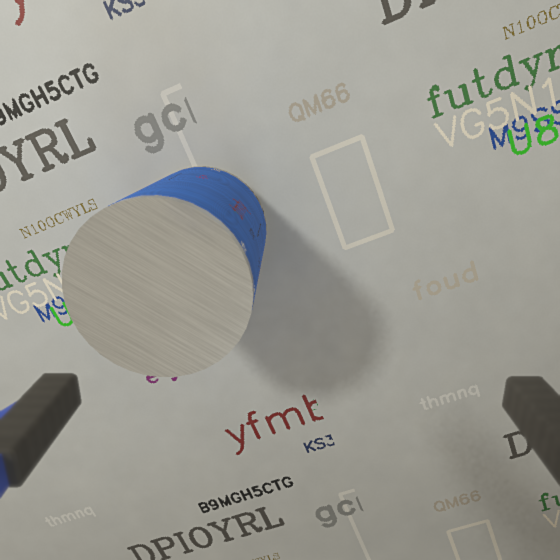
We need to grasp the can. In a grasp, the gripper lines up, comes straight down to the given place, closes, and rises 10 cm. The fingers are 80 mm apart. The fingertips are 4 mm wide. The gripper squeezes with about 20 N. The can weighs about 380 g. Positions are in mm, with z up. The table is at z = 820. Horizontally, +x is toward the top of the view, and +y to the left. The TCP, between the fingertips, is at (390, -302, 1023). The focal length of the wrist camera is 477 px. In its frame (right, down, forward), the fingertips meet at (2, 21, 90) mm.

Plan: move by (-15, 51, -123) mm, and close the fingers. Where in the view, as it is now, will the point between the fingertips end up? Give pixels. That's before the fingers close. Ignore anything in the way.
(175, 267)

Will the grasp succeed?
Yes.

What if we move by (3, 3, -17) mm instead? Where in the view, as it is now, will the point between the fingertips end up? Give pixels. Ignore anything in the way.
(275, 335)

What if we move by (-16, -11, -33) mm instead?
(331, 374)

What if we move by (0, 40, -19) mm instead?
(114, 343)

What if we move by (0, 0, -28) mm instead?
(289, 326)

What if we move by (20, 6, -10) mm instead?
(262, 275)

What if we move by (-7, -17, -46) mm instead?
(349, 323)

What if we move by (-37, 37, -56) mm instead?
(177, 393)

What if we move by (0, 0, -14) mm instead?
(289, 354)
